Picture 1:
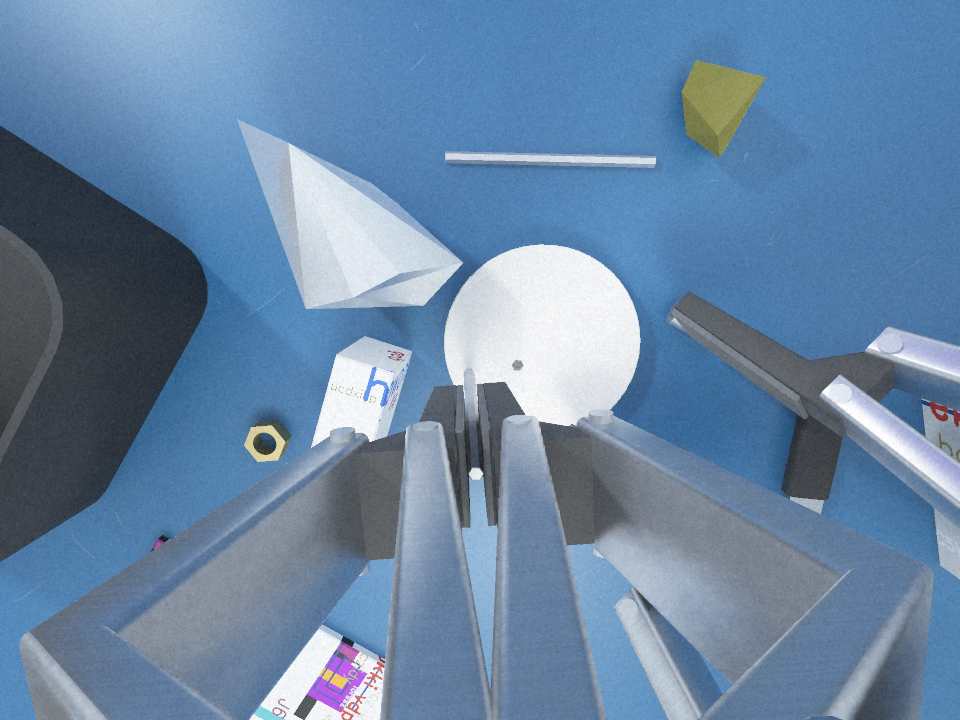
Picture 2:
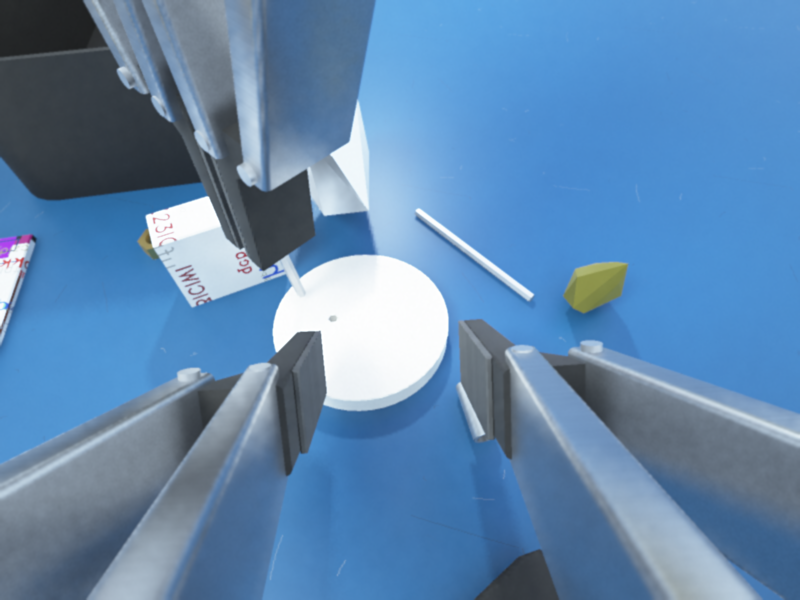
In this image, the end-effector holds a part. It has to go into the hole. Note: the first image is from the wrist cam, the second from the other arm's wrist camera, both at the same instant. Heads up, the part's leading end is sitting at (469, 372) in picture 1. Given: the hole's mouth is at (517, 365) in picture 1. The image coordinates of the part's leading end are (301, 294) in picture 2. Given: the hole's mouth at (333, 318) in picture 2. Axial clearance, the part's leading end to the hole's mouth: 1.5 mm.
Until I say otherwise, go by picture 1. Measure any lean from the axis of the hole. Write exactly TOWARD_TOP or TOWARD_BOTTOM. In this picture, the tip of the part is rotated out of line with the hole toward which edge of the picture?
TOWARD_TOP

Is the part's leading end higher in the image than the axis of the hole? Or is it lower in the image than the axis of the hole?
Lower

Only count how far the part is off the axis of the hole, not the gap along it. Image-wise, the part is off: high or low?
Low

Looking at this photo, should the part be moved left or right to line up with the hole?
It should be moved right.

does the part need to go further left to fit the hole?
no

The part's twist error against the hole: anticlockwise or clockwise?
The twist error is anticlockwise.
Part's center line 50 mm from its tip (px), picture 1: (473, 439)
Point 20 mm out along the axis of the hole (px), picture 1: (520, 378)
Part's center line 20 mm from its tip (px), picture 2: (287, 265)
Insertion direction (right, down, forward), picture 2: [0.02, 0.58, 0.82]
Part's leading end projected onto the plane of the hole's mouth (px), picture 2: (302, 296)
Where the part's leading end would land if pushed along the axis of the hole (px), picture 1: (469, 371)

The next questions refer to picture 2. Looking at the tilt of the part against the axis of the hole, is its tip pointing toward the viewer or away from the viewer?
Away

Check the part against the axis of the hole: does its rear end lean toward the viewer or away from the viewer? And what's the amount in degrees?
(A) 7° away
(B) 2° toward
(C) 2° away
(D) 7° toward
D
